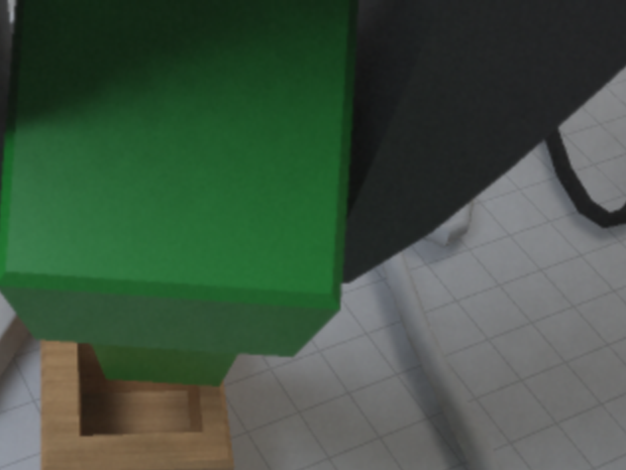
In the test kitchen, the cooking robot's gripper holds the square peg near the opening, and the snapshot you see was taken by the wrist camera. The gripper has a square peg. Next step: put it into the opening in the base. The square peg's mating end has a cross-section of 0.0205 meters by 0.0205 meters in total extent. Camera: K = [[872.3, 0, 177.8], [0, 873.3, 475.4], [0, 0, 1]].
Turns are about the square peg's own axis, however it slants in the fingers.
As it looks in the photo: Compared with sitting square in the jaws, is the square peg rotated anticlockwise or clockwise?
clockwise
